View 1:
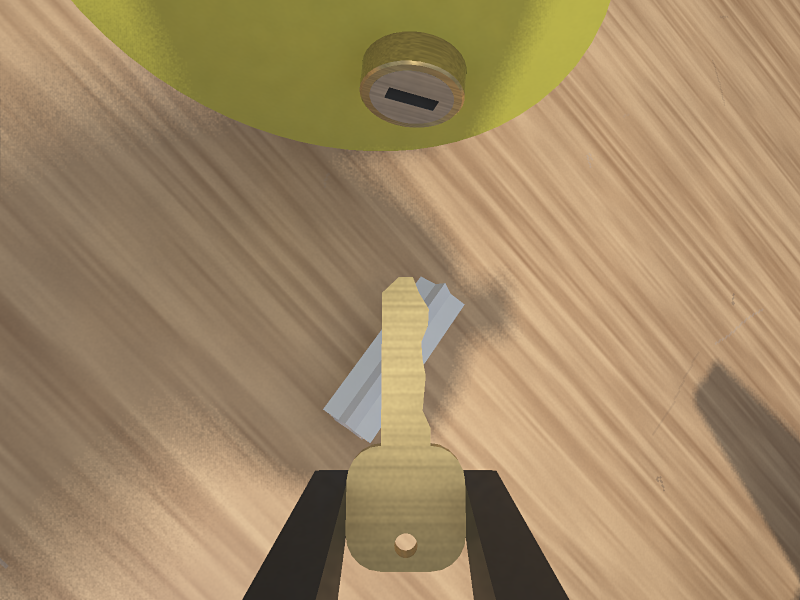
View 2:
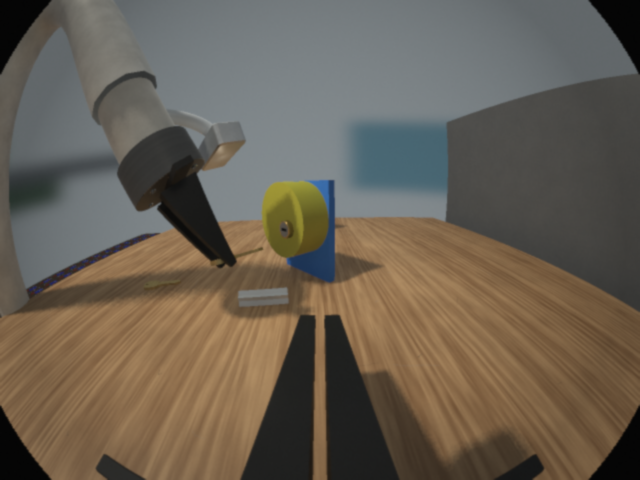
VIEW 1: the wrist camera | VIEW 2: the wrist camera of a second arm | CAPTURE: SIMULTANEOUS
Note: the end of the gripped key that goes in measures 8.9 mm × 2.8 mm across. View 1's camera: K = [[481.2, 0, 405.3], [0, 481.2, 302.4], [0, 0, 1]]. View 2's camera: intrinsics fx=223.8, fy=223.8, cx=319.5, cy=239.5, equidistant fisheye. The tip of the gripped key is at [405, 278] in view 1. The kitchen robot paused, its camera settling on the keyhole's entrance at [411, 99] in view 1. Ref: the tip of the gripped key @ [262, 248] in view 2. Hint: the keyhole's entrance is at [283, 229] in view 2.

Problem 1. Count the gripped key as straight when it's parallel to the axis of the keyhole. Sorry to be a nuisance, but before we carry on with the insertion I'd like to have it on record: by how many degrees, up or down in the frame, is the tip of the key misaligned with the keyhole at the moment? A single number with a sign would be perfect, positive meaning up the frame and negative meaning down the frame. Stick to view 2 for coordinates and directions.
+3°

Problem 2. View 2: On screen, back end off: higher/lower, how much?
Lower, 3°
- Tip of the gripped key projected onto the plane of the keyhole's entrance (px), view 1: [417, 141]
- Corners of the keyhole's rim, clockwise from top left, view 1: [389, 86], [439, 101], [432, 110], [384, 97]
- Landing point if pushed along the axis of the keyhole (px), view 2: [287, 242]
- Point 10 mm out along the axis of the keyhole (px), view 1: [407, 151]

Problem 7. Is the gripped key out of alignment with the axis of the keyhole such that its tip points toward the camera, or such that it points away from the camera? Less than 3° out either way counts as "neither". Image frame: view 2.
Away

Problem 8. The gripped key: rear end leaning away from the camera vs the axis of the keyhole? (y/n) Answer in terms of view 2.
No
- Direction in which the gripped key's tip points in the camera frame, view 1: [0.00, -0.99, 0.15]
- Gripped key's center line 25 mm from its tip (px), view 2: [239, 255]

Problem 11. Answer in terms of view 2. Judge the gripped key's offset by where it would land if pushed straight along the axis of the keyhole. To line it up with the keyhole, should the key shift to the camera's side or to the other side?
the other side

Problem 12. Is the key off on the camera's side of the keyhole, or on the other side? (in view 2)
the camera's side
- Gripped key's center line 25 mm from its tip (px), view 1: [405, 412]
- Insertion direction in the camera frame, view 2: [0.74, -0.18, 0.65]

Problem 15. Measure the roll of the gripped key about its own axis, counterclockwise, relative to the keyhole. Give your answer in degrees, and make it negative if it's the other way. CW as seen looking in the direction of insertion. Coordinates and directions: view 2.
18

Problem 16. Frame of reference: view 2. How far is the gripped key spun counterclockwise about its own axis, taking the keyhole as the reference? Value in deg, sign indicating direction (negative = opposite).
18
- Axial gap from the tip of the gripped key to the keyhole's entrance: 29 mm
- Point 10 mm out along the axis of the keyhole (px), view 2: [275, 231]

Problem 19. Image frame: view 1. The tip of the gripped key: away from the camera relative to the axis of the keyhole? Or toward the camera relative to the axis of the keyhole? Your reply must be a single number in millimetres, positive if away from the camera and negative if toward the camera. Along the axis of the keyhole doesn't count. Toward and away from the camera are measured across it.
14
